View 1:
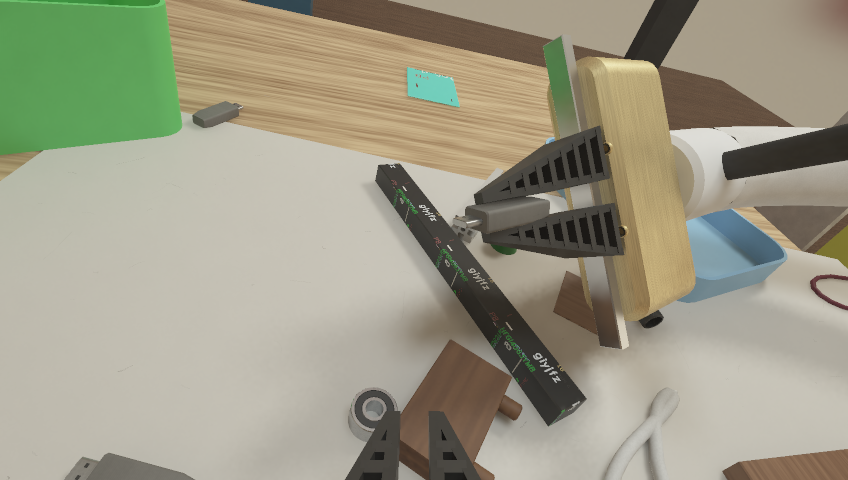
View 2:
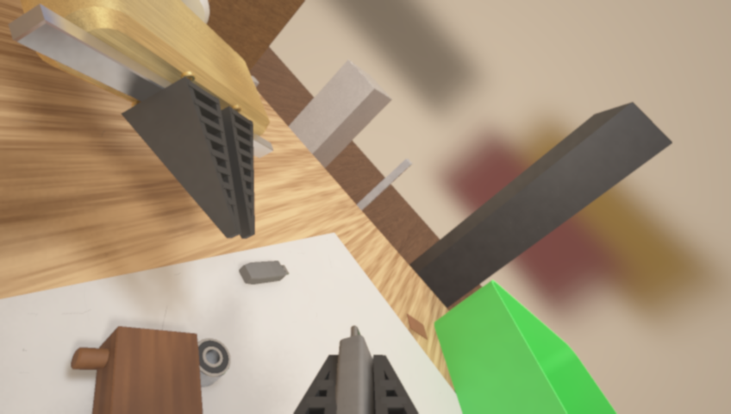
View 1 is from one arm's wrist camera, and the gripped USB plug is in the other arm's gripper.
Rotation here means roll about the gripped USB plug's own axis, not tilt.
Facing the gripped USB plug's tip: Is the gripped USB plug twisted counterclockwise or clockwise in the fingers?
Clockwise
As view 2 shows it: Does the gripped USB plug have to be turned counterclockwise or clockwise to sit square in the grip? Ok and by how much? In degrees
18° clockwise
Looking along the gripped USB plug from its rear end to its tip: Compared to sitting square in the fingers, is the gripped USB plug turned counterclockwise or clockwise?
Counterclockwise
